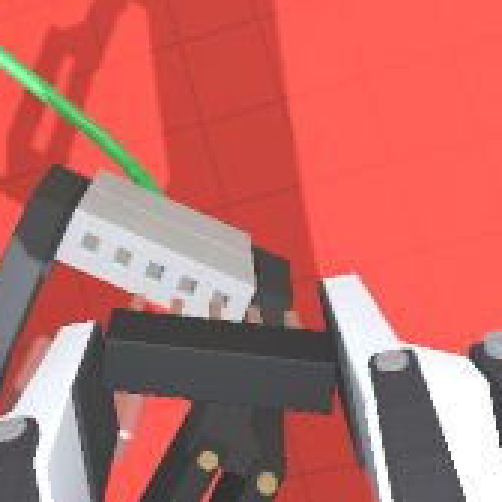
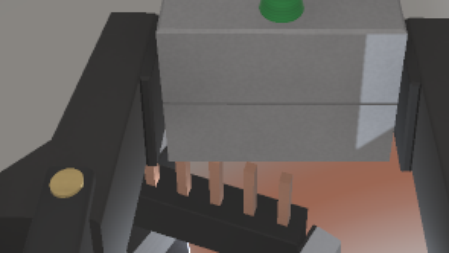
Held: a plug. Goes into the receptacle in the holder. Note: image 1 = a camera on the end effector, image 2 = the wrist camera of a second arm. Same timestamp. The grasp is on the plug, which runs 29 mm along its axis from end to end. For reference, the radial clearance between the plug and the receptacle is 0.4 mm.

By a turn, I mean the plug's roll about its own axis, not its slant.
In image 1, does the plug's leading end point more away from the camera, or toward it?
away
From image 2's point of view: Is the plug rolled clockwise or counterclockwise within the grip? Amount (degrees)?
counterclockwise, 17.1°
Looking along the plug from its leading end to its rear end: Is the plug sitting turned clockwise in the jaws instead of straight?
no
